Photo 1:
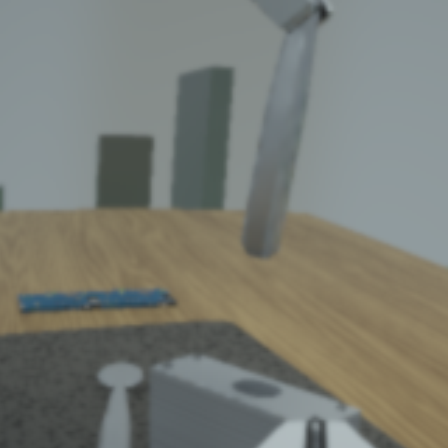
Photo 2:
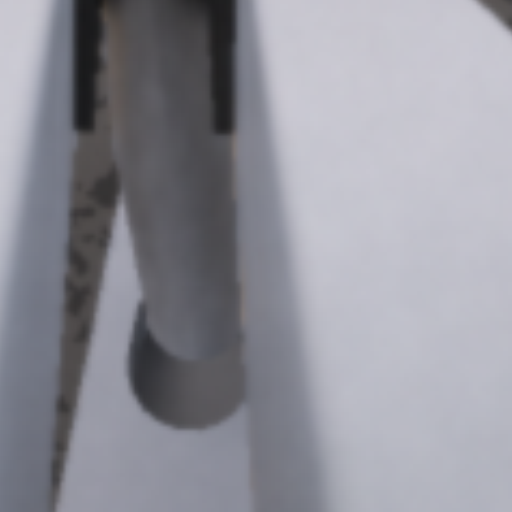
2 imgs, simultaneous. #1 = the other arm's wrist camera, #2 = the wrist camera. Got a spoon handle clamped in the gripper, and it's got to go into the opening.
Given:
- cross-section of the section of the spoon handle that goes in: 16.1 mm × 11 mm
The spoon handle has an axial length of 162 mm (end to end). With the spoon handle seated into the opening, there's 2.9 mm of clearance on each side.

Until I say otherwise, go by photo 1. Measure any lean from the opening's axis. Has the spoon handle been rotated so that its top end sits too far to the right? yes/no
yes
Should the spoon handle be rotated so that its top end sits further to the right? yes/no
no
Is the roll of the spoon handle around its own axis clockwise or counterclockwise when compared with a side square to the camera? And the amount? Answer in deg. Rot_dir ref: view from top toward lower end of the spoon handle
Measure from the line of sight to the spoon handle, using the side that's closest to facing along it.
Unclear from this view: somewhere between 40° clockwise and 8° clockwise. I'd look again from closer, or from another side.
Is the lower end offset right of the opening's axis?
No
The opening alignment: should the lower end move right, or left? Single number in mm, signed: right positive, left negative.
3
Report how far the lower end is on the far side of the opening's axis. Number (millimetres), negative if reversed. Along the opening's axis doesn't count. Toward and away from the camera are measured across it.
2
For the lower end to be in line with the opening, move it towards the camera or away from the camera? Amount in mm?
Towards, 2 mm
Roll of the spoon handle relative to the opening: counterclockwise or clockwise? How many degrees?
Counterclockwise, 11°
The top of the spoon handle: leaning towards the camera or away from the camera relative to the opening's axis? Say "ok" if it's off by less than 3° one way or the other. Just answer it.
ok
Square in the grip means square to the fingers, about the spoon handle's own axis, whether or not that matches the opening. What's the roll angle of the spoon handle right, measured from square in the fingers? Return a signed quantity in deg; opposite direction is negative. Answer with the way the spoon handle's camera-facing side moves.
0
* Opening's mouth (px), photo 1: (256, 388)
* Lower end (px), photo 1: (257, 256)
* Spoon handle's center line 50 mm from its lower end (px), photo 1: (281, 129)
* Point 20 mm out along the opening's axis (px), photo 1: (259, 341)
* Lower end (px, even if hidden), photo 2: (197, 297)
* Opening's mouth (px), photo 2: (193, 345)
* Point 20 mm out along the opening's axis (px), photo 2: (196, 317)
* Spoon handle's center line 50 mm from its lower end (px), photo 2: (178, 141)
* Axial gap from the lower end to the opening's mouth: 54 mm
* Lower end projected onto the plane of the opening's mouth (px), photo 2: (189, 375)
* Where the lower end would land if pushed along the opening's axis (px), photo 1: (249, 385)
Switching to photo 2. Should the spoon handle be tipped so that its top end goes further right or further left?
right
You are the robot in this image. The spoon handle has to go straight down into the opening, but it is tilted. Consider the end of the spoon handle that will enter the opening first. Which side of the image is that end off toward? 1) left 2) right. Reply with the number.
2
